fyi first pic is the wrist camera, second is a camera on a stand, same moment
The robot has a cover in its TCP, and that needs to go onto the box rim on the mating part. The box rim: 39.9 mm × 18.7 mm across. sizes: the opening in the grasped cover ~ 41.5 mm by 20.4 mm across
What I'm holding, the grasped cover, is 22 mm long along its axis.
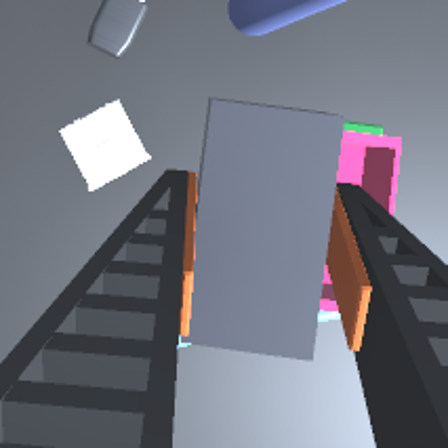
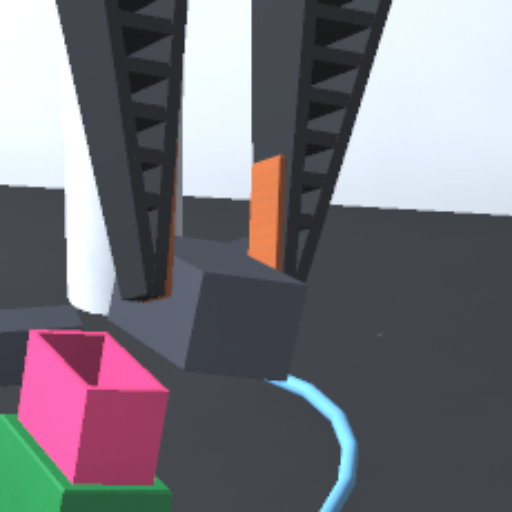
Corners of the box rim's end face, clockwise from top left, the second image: (29, 329), (106, 332), (168, 391), (87, 389)
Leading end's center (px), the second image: (193, 350)

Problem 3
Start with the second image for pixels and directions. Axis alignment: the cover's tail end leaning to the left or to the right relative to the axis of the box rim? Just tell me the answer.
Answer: Right

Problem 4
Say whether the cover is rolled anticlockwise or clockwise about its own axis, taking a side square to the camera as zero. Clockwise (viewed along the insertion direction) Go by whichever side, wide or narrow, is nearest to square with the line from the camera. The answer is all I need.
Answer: Anticlockwise

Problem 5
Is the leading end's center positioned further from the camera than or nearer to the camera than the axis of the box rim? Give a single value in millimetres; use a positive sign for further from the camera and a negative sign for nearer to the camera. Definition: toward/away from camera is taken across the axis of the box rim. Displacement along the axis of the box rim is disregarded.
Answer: 8.9

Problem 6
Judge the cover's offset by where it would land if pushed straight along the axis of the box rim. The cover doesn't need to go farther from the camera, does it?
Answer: No, it doesn't.
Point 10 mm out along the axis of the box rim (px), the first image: (365, 228)
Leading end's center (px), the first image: (252, 209)
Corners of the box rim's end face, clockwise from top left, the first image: (319, 127), (402, 138), (382, 317), (298, 307)
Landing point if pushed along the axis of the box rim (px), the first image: (250, 208)

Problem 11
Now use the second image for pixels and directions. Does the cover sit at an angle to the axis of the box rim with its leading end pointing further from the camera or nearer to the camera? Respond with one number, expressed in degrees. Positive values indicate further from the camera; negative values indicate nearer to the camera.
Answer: -6

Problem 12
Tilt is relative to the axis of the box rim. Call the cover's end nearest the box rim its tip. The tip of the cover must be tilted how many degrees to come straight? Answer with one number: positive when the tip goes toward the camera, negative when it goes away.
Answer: -6°
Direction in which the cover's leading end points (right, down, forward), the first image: [0.04, -0.02, 1.00]
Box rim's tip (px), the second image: (97, 359)

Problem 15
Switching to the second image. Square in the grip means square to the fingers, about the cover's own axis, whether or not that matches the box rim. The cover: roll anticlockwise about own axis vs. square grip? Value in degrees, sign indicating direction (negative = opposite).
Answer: -3
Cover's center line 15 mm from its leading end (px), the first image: (258, 223)
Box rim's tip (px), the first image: (350, 222)
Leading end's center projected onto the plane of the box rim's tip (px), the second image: (191, 362)
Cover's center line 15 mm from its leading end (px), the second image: (207, 285)
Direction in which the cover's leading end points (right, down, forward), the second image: [-0.18, 0.95, 0.26]
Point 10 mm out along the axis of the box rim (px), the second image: (103, 316)
